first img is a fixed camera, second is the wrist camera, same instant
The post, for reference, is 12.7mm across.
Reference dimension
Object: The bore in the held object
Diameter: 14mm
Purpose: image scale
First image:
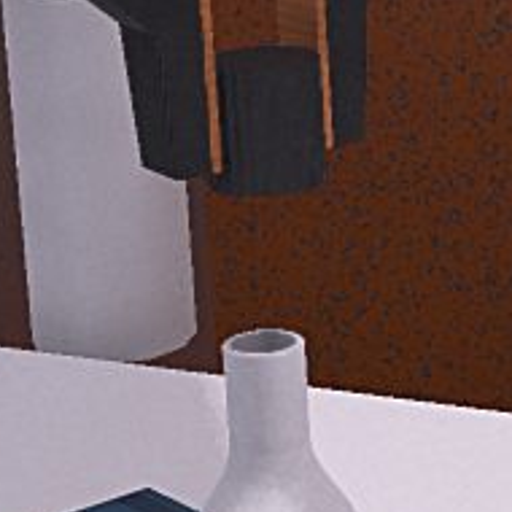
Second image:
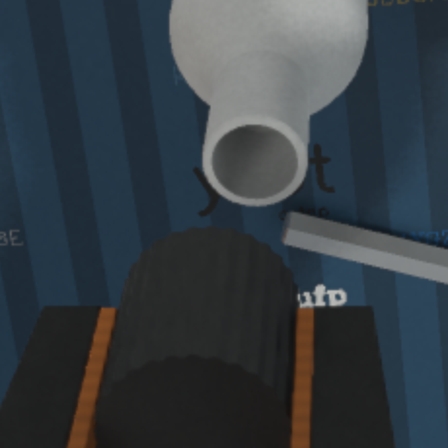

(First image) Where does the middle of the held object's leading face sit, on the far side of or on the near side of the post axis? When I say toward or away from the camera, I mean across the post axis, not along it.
far side
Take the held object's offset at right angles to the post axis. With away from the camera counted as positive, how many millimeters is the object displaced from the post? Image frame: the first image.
2 mm
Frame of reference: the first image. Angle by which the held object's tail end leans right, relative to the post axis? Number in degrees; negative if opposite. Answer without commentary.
0
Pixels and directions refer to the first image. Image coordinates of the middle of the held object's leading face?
(268, 181)
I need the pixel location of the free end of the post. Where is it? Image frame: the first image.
(263, 342)
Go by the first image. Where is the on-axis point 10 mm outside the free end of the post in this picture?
(258, 281)
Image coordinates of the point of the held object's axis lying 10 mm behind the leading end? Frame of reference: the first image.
(264, 117)
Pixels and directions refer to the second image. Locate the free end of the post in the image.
(254, 162)
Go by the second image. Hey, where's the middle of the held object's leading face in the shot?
(211, 301)
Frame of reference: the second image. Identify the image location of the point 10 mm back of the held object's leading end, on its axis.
(202, 367)
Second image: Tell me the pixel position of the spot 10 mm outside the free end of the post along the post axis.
(249, 211)
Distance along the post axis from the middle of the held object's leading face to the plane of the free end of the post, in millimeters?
25 mm
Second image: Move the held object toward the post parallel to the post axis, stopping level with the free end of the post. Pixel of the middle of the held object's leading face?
(229, 164)
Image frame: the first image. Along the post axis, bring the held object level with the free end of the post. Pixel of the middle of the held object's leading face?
(278, 337)
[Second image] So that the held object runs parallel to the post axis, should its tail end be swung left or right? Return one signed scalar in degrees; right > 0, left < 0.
0
